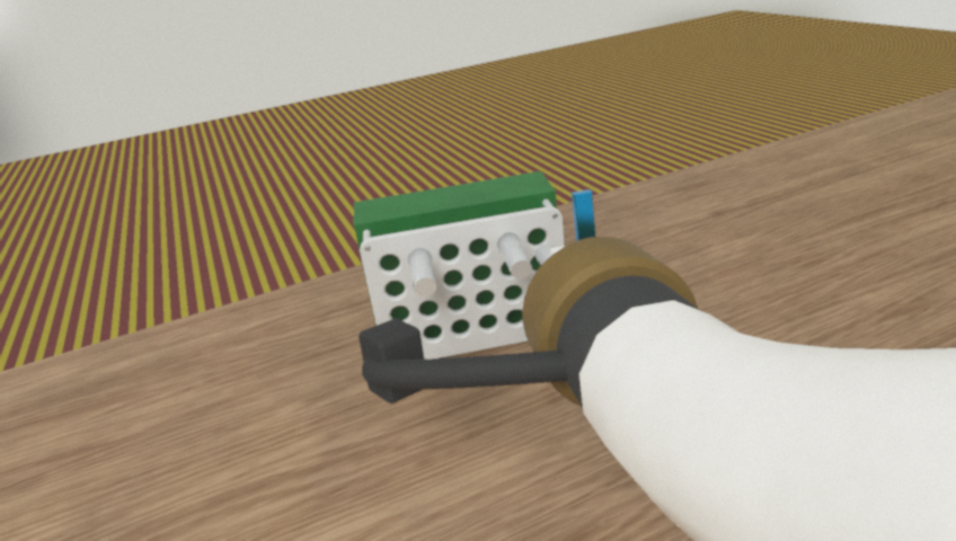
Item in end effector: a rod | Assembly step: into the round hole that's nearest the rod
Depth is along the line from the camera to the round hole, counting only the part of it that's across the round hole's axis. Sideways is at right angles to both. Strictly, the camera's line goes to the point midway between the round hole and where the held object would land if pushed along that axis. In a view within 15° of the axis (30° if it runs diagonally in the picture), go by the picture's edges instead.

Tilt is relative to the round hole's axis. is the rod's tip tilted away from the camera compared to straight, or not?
yes
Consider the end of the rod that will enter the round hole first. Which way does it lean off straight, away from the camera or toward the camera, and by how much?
Away from the camera, 10°
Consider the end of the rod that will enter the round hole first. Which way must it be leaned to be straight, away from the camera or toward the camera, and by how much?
Toward the camera, 10°
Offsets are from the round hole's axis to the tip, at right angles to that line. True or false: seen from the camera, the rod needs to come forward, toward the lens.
True
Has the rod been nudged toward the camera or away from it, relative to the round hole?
Away from it
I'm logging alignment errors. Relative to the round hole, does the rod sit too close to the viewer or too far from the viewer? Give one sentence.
It sits too far from the viewer.
